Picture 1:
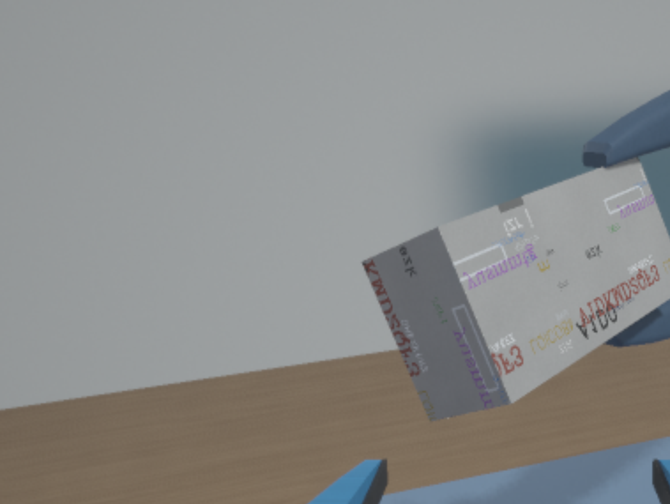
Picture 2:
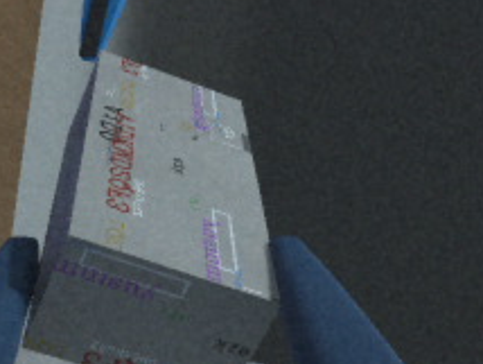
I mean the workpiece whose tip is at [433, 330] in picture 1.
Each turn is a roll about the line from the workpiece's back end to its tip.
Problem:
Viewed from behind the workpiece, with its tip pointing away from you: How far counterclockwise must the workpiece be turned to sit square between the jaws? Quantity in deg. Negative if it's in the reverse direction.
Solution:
+21.5

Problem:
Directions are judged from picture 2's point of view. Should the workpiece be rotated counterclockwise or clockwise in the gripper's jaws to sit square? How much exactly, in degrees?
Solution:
counterclockwise, 21.5°
